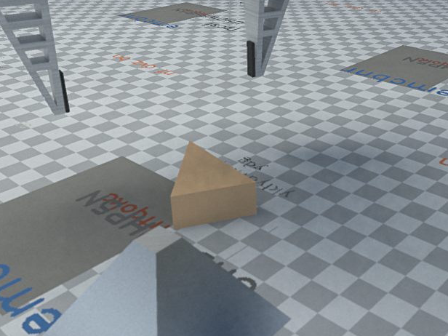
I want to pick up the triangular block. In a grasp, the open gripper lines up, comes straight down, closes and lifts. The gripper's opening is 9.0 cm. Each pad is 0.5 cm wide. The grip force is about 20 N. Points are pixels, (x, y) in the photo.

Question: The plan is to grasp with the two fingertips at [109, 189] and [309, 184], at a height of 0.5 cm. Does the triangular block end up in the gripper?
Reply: Yes
